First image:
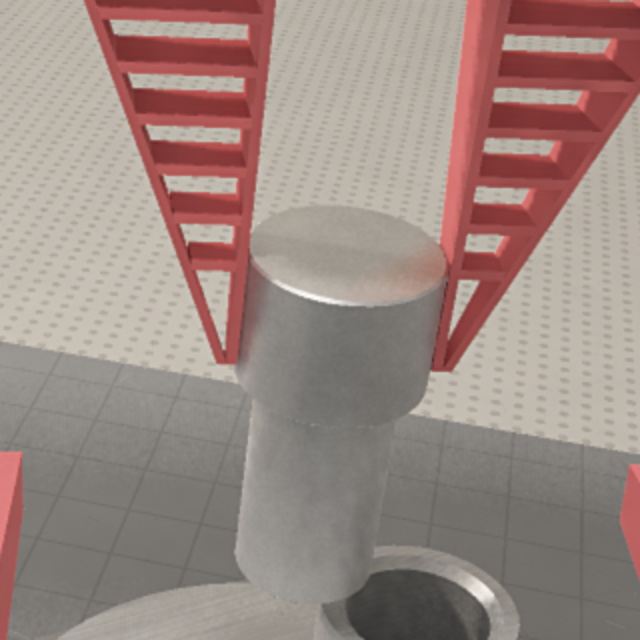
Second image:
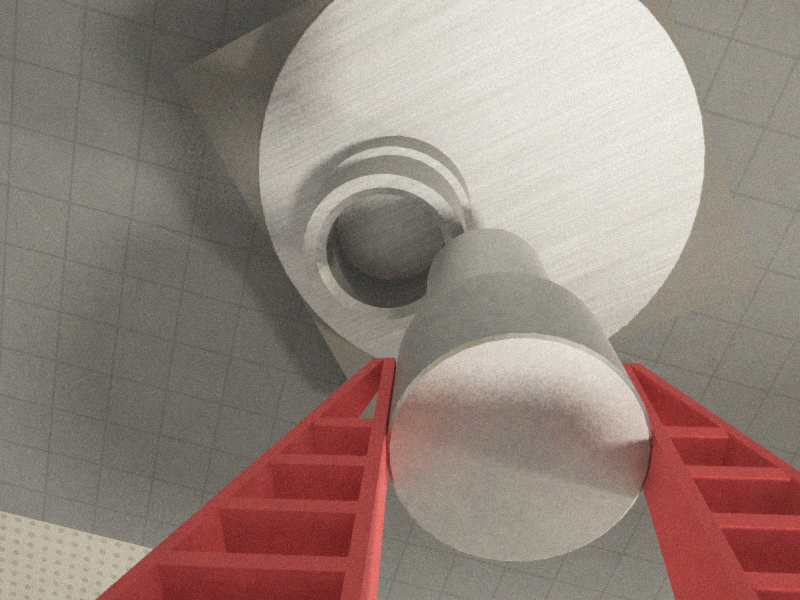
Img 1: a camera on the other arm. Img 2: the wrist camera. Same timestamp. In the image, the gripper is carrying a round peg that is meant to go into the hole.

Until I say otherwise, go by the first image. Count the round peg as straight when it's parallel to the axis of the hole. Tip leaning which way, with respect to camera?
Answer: Away from the camera.

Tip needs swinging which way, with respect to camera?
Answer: Toward the camera.

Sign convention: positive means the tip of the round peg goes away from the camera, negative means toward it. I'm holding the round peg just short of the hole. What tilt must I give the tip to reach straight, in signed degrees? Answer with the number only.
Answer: -2

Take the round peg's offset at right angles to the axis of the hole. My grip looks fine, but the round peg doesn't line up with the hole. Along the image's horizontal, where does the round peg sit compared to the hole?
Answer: To the left of it.
